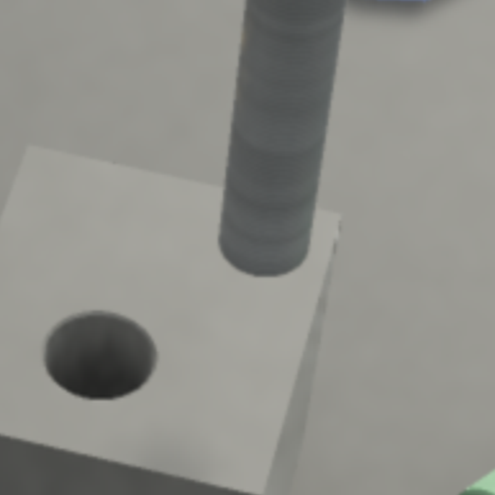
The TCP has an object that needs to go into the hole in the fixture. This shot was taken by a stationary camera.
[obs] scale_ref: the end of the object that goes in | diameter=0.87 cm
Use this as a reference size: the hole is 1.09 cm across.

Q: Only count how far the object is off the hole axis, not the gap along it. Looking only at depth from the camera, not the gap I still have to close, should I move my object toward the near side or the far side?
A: Toward the near side.

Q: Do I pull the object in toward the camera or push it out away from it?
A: Pull it in toward the camera, 3.3 mm.

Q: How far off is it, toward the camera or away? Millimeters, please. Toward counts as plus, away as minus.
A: -3.3 mm

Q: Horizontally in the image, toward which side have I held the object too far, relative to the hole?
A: The right.
